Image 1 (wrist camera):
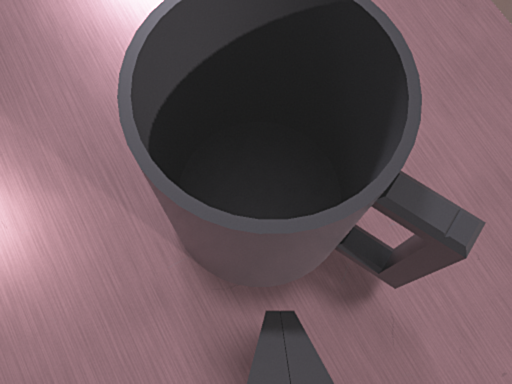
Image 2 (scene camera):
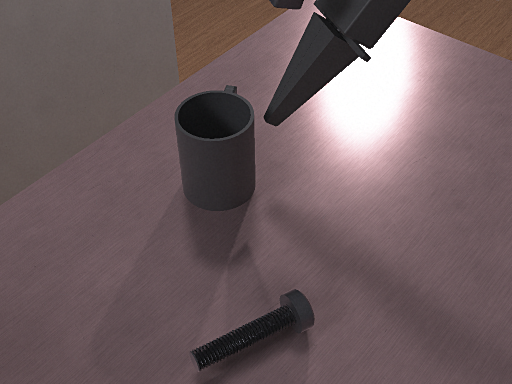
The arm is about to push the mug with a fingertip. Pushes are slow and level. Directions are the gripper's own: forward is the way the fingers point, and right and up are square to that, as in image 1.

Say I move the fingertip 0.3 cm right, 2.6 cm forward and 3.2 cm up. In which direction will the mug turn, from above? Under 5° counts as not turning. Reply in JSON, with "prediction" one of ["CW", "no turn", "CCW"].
{"prediction": "no turn"}

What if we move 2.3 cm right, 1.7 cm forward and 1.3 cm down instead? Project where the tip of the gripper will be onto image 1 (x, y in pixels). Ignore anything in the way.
(343, 333)

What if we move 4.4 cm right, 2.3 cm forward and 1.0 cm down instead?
(403, 314)
